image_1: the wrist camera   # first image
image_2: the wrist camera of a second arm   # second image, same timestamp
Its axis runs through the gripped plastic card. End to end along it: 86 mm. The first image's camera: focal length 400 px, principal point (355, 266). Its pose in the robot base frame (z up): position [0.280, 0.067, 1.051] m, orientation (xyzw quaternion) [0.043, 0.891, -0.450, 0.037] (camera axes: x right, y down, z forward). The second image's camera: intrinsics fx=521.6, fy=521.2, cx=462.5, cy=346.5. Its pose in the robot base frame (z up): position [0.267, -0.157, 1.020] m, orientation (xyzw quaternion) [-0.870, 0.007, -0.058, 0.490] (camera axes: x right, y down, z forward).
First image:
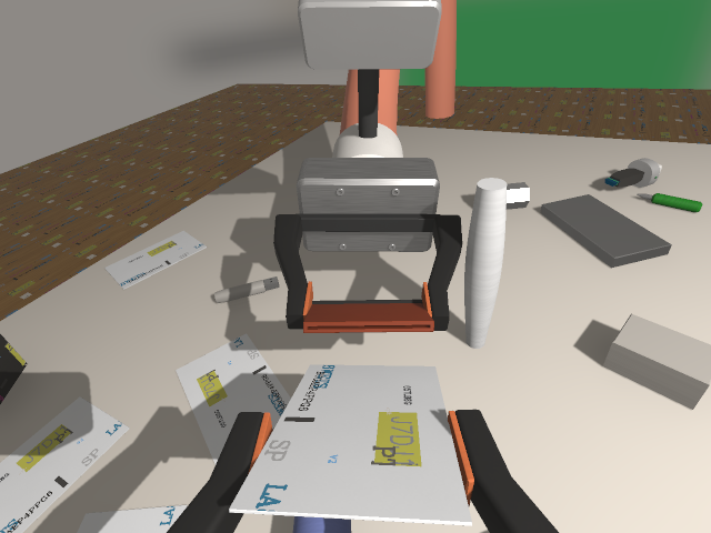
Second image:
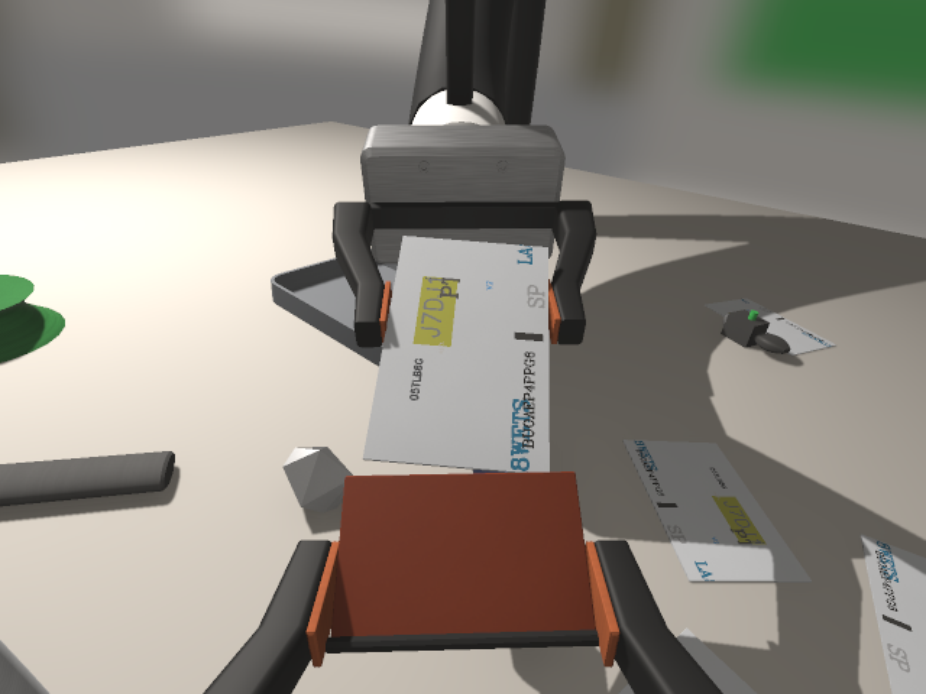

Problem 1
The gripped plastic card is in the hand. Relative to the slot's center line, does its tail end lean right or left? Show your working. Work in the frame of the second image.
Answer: Tip at (455, 467)
50 mm back along its center line: (468, 322)
If it were straight, that would be at (453, 321)
The difference has a component of 15.1 px right
At about 2.97 px/mm, that's 15.1 / 2.97 = 5.1 mm
Its tail end leans asin(5.1 / 50) = 6° that way, so its tip points left
So: right
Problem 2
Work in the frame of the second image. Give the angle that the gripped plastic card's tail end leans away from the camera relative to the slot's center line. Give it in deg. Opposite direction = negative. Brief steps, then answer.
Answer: Tip at (455, 467)
50 mm back along its center line: (468, 322)
If it were straight, that would be at (453, 321)
The difference has a component of 0.9 px farther from the camera
At about 1.6 px/mm, that's 0.9 / 1.6 = 0.6 mm
Its tail end leans asin(0.6 / 50) = 1° that way, so its tip points closer to the camera
So: 1
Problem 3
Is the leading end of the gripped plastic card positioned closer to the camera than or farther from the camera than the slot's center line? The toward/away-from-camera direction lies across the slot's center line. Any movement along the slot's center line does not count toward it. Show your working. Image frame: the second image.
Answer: The second image: tip at (455, 467), slot at (460, 475)
The first image: tip at (371, 366), slot at (368, 327)
Let g be the gap along the axis, d the offset away from the second image's camera, and s the offset to the right in the second image
s ≈ -1.3 mm
In the second image it looks 2.3 mm out along the axis: 0.96 g - 0.27 d = 2.3
In the first image it looks 16.7 mm out along the axis: 0.28 g + 0.95 d - 0.1 s = 16.7
Solving: g = 6.7 mm, d = 15.5 mm
So: farther
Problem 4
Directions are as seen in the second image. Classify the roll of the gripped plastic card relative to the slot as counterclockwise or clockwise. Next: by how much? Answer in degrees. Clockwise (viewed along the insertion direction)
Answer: 1° counterclockwise
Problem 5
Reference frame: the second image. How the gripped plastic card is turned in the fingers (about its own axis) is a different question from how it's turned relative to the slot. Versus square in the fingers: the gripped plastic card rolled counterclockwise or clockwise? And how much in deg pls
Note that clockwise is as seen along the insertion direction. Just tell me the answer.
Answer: 1° counterclockwise
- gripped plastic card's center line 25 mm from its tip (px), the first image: (367, 392)
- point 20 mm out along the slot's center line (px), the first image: (370, 341)
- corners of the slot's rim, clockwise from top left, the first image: (308, 326), (428, 324), (428, 328), (308, 329)
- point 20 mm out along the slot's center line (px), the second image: (459, 404)
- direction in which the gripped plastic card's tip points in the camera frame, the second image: [-0.08, 0.86, -0.51]
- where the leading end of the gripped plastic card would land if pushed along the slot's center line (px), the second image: (456, 491)
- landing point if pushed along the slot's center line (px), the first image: (371, 360)
